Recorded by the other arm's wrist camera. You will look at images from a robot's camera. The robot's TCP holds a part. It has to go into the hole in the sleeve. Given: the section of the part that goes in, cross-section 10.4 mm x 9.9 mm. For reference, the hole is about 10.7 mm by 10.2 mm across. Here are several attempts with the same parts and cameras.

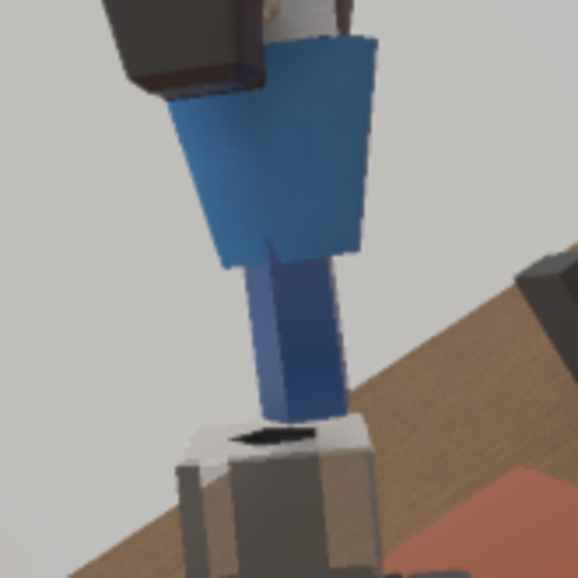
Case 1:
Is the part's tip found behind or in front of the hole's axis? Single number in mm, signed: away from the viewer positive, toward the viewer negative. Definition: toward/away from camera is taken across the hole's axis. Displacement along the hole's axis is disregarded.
0
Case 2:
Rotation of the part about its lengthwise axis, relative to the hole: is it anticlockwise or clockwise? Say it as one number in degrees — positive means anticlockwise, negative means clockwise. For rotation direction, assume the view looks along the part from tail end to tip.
-6
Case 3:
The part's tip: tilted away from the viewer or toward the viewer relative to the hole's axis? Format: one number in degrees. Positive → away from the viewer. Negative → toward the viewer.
-1
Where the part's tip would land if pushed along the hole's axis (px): (311, 432)

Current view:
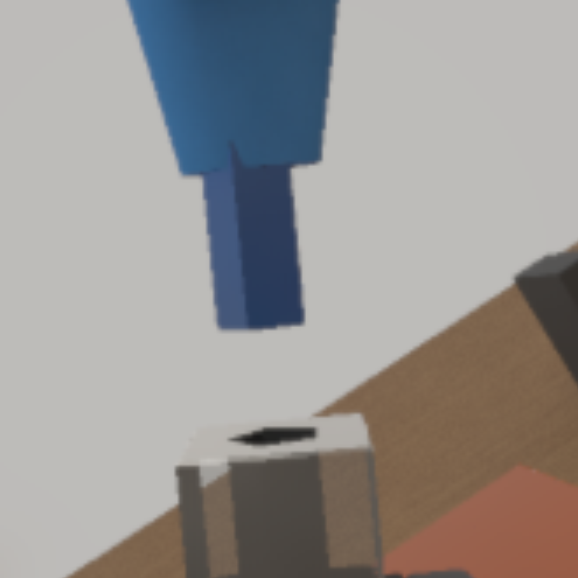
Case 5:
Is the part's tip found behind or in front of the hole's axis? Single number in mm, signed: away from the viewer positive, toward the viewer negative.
0
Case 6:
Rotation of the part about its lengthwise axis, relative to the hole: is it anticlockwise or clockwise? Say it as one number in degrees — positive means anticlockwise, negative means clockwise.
0
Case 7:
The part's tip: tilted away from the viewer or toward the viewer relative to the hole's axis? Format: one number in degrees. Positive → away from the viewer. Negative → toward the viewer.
0
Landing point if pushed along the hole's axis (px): (276, 435)

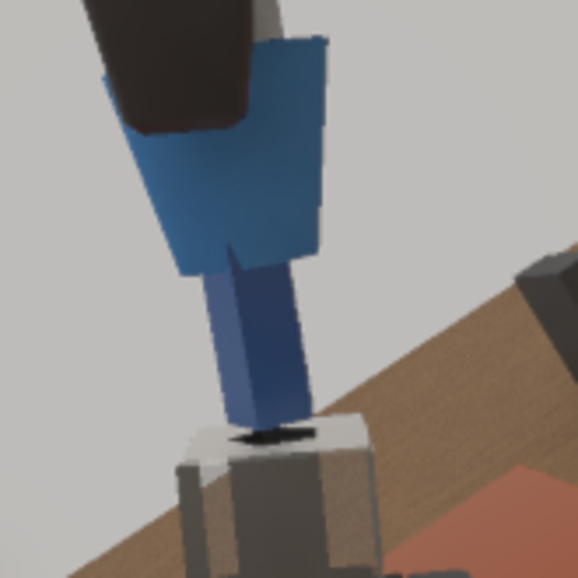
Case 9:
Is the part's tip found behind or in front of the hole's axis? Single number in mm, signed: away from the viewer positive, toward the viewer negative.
0
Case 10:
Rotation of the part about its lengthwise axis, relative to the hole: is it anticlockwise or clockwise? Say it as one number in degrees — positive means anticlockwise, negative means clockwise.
0
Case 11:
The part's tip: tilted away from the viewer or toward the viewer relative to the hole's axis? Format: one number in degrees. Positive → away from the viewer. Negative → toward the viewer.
3
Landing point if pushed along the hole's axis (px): (277, 435)

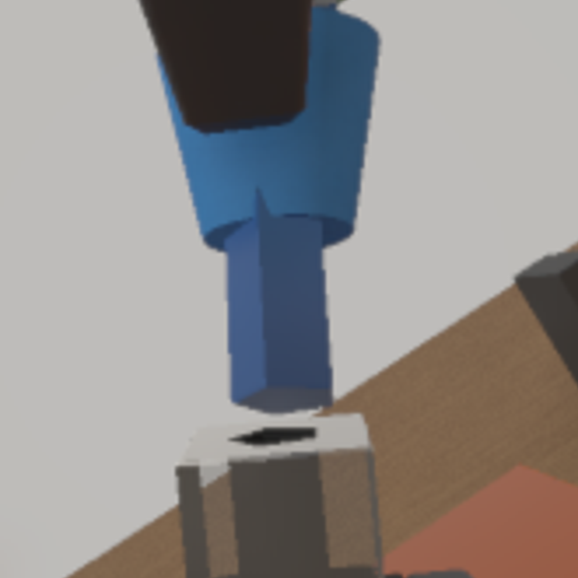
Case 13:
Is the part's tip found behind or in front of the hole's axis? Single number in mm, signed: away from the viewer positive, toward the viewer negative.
-17
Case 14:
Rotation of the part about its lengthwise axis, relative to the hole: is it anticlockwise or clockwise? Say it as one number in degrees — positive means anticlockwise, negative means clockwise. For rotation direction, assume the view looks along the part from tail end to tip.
0
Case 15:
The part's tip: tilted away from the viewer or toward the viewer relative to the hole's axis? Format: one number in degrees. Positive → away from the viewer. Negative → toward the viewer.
-26
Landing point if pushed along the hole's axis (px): (293, 468)

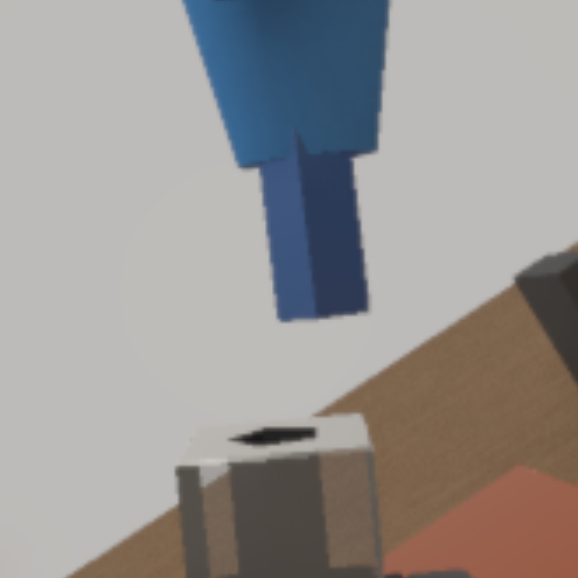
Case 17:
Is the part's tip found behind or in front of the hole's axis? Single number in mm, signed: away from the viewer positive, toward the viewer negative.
0
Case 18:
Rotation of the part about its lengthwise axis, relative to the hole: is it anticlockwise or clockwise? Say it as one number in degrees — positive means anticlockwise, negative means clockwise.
6
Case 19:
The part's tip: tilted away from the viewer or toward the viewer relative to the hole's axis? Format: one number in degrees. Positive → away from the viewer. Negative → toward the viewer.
-2
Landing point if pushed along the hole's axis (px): (337, 431)

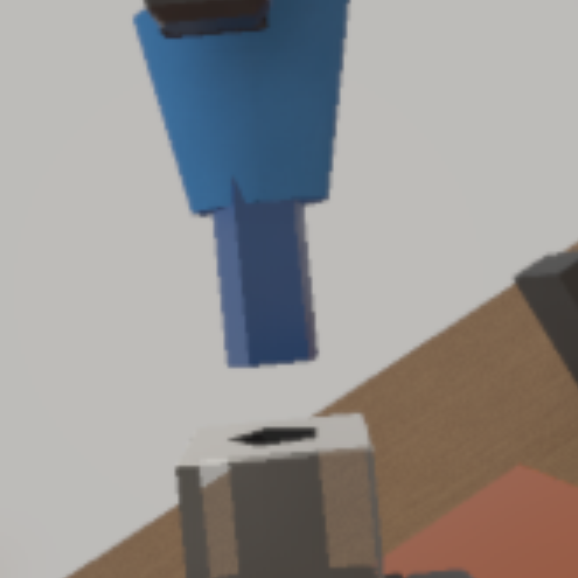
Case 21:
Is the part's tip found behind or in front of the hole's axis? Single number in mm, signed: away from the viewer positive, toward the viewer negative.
-1
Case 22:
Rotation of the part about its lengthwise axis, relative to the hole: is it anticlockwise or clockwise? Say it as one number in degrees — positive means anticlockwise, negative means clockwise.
-9
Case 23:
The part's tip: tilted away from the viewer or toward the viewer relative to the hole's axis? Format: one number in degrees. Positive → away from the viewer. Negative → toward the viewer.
-5
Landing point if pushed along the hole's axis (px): (281, 437)

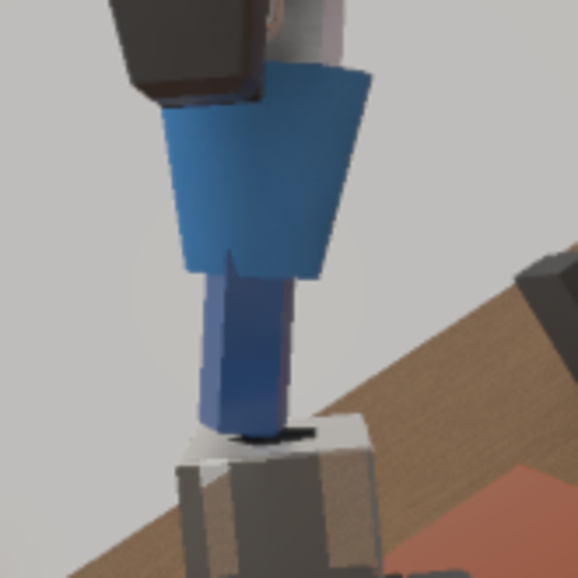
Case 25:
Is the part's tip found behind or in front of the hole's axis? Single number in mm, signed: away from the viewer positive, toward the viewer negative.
2
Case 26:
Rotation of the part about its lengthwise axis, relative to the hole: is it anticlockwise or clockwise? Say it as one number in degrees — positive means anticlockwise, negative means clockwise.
-10
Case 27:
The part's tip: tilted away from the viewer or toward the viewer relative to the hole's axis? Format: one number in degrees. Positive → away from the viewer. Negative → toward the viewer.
0
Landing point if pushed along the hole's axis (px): (244, 435)

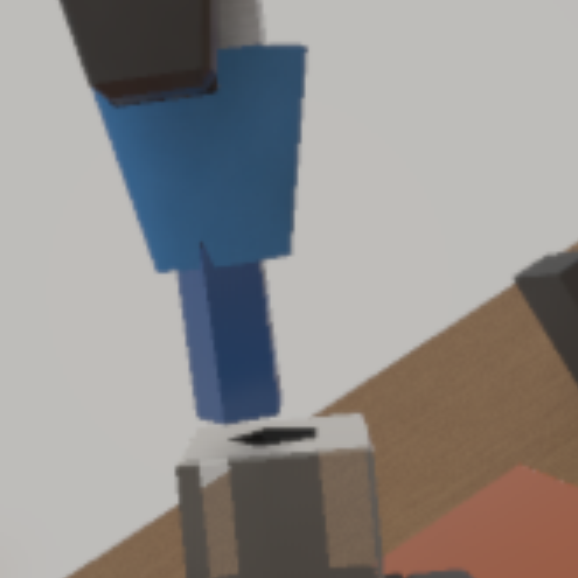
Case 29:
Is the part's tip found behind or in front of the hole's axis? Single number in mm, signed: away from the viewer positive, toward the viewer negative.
3
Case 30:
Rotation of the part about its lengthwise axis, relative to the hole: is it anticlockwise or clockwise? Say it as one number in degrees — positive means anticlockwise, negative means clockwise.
-1
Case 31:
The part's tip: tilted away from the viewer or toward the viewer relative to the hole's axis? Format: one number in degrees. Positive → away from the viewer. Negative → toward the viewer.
2
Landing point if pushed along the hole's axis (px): (245, 433)
